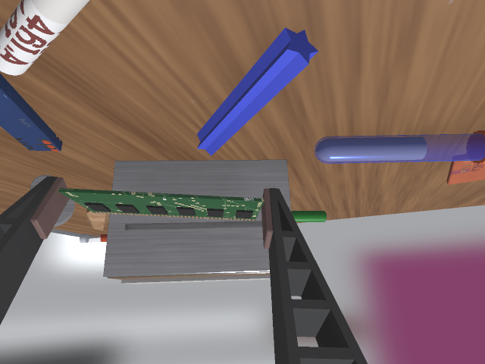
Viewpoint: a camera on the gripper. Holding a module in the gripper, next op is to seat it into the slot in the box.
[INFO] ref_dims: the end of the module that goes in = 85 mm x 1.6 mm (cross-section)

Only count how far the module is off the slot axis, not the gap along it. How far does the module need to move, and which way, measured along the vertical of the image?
3 mm toward the bottom
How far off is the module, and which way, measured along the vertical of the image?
3 mm toward the top
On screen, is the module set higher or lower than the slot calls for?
higher
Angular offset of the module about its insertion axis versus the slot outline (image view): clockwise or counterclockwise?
clockwise
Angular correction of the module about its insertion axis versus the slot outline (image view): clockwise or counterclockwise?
counterclockwise
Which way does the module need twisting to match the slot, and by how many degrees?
Counterclockwise, 4°
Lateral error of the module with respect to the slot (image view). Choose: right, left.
Left
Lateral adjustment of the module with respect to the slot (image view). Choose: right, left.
Right
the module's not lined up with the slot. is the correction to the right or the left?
to the right
